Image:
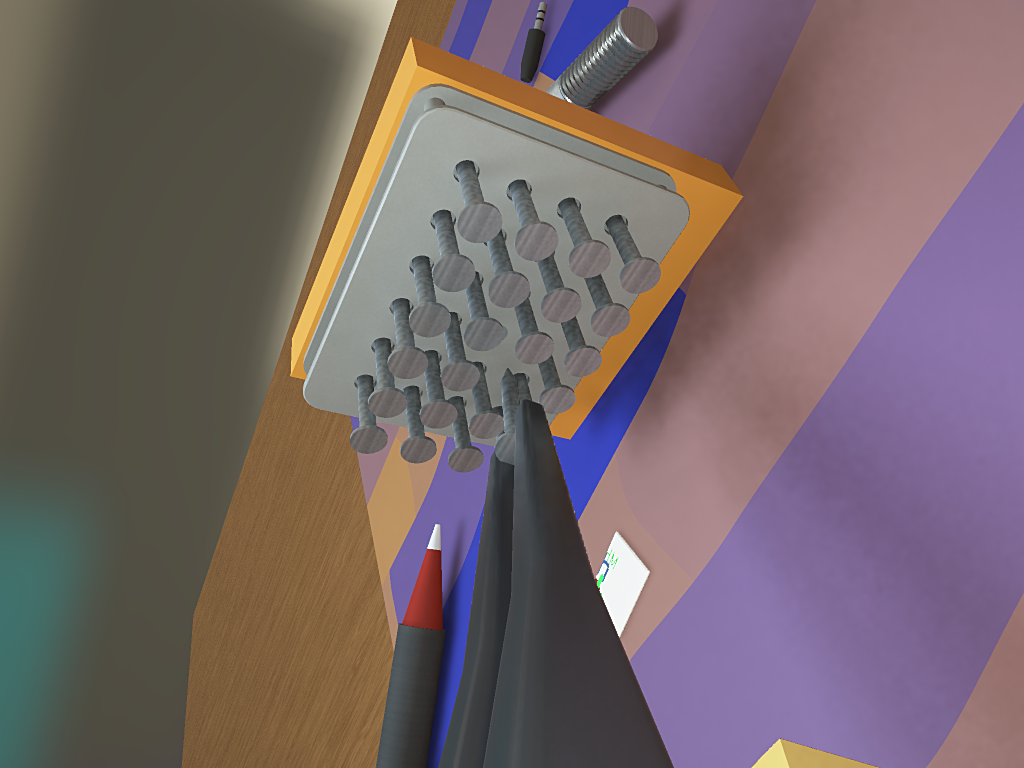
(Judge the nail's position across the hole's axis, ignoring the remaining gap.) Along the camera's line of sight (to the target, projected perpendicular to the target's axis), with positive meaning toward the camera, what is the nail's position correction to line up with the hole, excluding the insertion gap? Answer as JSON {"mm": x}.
{"mm": 3}
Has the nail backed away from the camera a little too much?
Yes
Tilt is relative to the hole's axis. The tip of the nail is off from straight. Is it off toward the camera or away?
away
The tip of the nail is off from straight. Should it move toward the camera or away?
toward
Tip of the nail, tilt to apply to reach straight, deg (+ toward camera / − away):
10°
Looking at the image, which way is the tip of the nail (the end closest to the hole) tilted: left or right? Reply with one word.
right
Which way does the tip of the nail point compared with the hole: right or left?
Right
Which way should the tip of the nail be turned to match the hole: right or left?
Left
